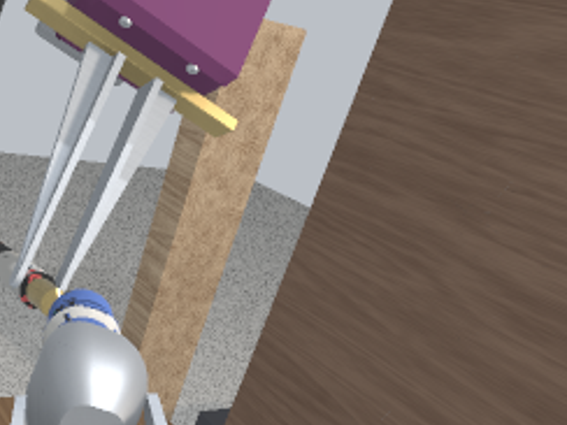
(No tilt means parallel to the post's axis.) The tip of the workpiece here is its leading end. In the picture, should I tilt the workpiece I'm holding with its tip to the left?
Yes
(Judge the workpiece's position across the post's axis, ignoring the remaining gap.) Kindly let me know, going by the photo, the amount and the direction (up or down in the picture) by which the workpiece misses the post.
Up, 2.0 mm
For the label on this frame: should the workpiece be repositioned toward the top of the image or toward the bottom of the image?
Bottom
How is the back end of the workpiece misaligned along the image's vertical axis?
Tilted down
